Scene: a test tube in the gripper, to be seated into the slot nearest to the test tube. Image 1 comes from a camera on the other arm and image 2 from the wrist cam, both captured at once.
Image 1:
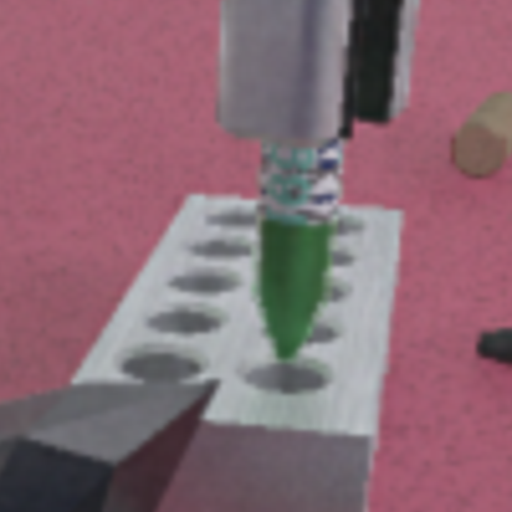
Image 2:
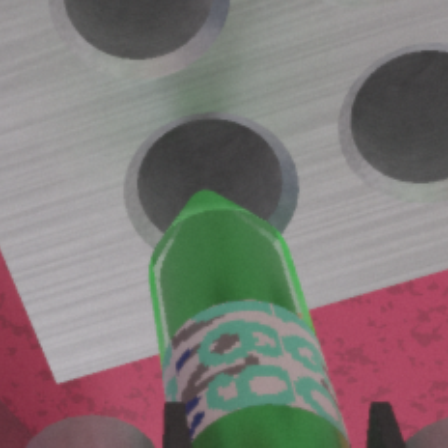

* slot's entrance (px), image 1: (285, 372)
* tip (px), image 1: (285, 360)
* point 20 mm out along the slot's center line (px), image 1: (291, 274)
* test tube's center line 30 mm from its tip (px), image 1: (297, 207)
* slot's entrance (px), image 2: (211, 191)
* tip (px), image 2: (205, 205)
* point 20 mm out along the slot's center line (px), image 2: (229, 292)
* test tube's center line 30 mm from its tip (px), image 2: (244, 376)
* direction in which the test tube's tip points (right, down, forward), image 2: [0.00, -0.33, 0.95]
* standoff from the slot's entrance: 3 mm
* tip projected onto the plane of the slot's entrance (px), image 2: (203, 192)
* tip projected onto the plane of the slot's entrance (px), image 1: (284, 374)

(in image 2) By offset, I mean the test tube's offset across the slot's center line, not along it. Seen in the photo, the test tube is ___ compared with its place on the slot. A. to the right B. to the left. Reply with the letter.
B

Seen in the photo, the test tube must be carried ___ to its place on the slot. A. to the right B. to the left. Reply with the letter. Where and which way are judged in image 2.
A

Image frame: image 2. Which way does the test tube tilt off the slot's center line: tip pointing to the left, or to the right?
left
